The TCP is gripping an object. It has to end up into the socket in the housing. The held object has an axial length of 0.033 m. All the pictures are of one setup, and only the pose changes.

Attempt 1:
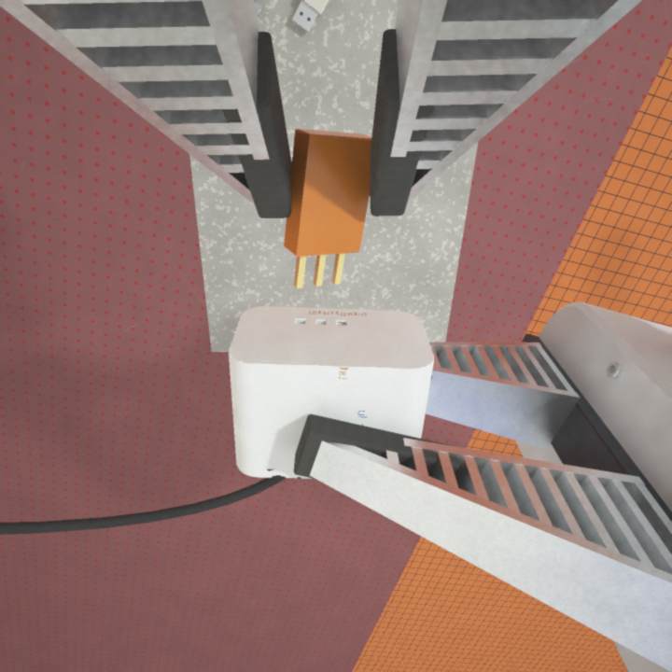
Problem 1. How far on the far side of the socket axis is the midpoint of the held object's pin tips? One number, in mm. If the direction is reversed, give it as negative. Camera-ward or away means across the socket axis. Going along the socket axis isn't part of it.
-3.2
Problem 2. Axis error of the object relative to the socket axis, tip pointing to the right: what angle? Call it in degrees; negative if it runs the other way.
-6
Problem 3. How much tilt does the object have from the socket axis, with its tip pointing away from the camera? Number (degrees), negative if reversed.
0
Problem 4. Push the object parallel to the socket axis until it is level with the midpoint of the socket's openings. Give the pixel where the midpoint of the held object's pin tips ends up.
(316, 327)

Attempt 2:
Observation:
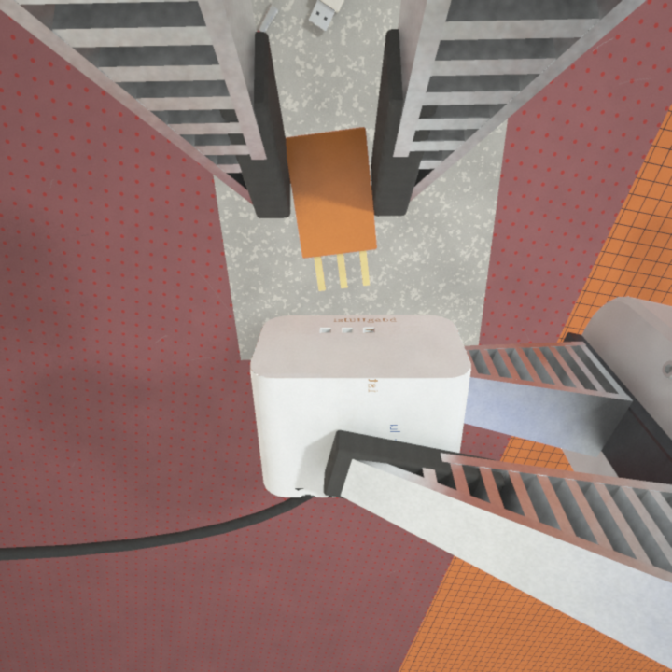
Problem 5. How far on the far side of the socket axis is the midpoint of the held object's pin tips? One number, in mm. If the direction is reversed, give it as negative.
2.3
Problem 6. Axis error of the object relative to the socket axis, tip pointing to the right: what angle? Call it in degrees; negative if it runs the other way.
6
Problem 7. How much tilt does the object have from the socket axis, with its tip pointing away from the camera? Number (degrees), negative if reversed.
-5
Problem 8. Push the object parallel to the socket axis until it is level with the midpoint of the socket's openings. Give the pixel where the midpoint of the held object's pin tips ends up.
(344, 325)
